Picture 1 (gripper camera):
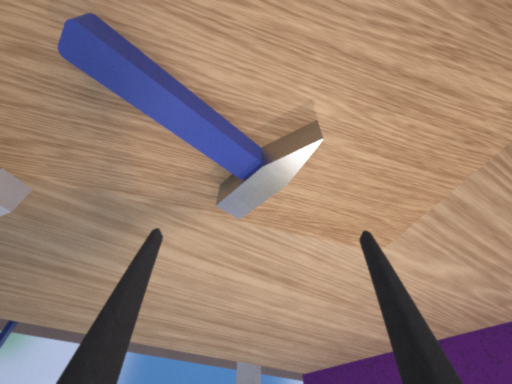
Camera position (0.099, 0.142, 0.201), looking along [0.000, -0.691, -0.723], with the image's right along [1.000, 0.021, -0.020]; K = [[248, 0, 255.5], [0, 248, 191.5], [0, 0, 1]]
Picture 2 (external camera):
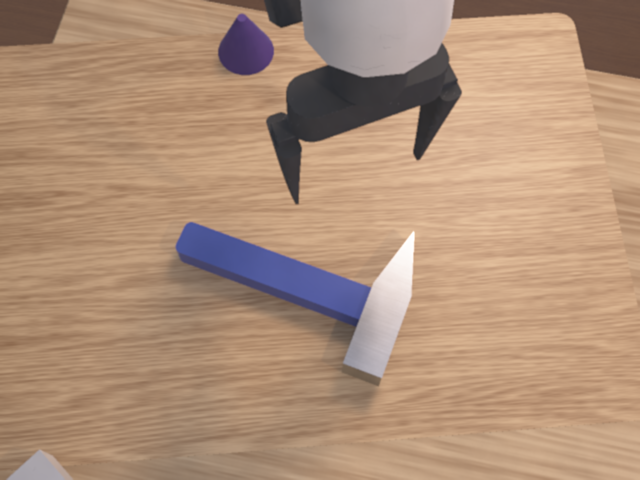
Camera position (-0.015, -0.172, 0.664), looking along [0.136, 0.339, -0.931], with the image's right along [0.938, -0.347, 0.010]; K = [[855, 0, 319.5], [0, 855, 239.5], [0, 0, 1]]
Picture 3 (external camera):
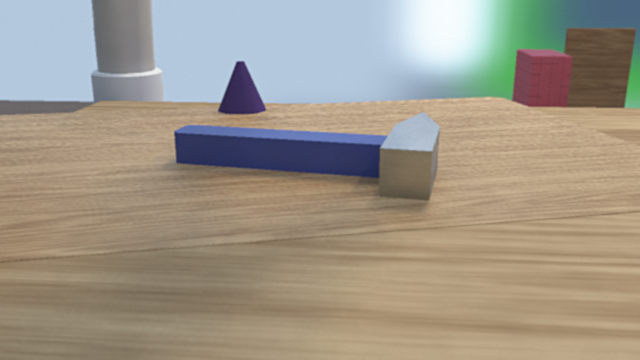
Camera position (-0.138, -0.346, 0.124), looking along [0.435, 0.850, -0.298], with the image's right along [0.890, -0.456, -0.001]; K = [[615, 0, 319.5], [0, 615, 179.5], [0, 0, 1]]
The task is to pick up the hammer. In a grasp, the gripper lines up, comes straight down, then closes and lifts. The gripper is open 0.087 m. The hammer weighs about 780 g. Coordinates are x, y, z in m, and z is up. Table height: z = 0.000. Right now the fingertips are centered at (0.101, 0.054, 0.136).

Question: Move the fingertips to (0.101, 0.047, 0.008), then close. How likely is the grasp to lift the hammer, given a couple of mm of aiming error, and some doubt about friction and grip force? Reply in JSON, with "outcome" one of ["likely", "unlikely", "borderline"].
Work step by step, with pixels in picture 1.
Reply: Open fingertips: (208, 114) and (313, 114)
Their height above the table: 0.008 m
Way in: a finger hits the hammer at (205, 126).
Answer: {"outcome": "unlikely"}
